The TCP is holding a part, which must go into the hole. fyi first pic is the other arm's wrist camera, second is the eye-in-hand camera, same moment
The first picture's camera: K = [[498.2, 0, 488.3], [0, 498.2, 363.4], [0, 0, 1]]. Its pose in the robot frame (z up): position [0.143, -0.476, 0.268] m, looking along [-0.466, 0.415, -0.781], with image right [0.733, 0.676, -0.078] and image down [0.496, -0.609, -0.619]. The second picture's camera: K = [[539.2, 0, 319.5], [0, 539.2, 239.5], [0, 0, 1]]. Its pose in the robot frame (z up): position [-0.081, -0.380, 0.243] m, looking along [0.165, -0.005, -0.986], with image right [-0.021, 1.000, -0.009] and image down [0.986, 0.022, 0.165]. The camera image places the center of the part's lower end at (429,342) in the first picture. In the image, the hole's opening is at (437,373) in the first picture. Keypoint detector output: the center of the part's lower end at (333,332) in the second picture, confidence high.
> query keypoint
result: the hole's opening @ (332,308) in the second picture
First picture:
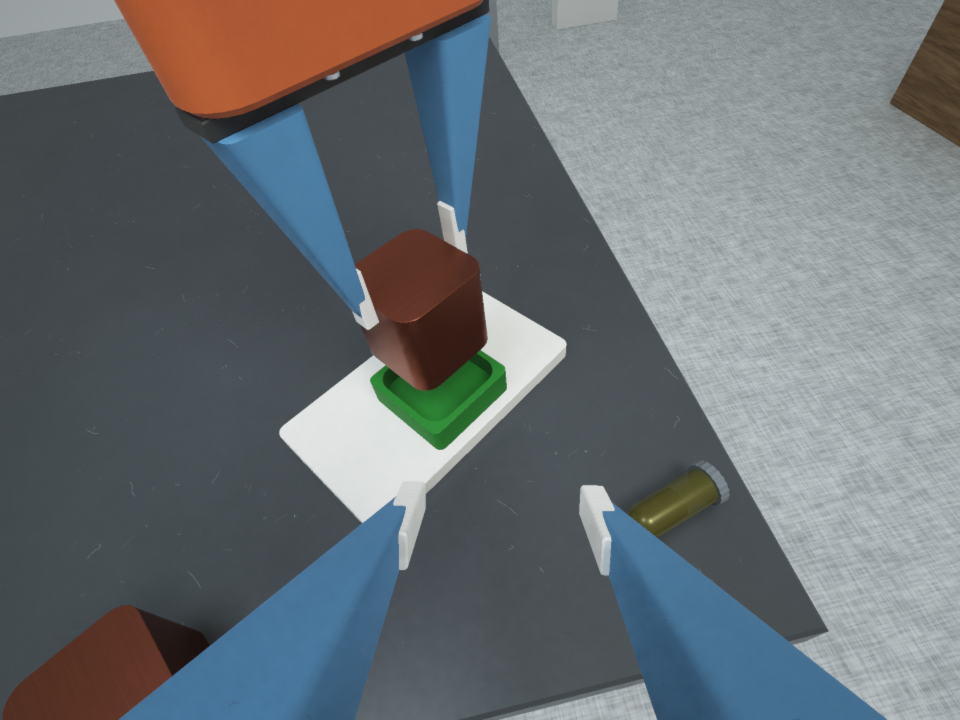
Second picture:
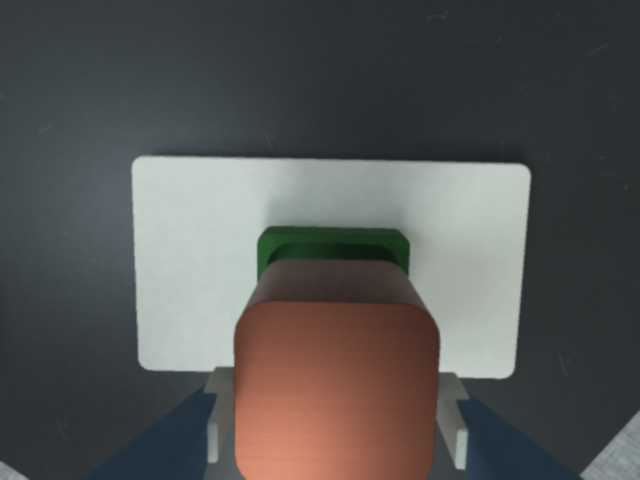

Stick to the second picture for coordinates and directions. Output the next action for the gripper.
It's lined up and straight, so slide it straight in.
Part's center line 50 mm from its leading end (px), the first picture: (411,274)
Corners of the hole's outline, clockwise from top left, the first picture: (375,378), (438,327), (499,368), (435,427)
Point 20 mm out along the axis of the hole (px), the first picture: (431,352)
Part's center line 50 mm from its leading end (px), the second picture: (335,396)
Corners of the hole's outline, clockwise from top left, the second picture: (266,242), (400,244), (394,371), (266,368)
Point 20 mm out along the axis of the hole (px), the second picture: (332,323)
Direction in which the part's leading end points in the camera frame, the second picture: [0.01, -0.17, 0.99]
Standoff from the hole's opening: 29.0 mm
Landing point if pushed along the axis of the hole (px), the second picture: (332,308)
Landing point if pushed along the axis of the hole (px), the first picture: (437,373)
